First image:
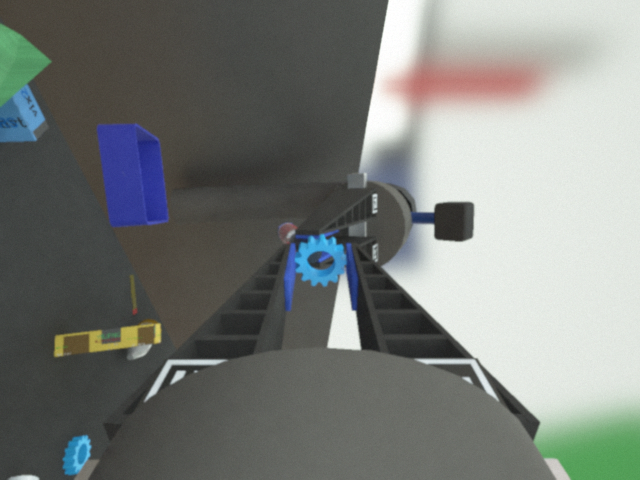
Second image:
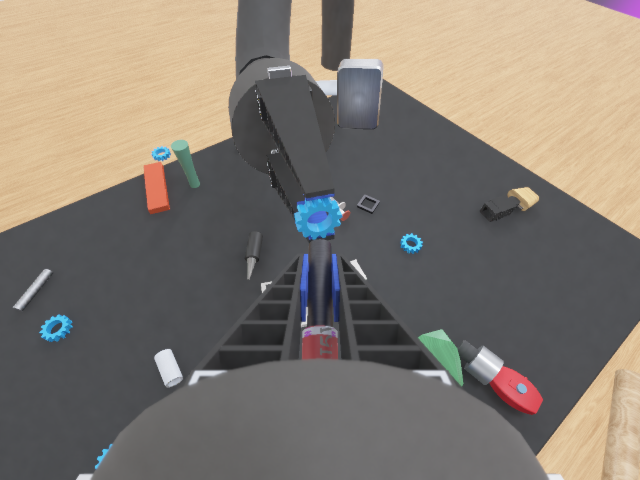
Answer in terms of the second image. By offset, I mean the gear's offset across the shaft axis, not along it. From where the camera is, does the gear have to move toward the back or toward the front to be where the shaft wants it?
back
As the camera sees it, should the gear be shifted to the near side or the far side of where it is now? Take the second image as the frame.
the far side
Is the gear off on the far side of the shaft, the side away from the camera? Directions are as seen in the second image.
No
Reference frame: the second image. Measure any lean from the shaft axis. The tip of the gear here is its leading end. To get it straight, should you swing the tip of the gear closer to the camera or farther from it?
farther
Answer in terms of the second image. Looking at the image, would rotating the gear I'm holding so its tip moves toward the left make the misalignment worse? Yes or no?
No
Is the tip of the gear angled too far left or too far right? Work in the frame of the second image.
Too far right
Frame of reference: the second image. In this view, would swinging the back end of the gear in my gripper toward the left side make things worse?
Yes
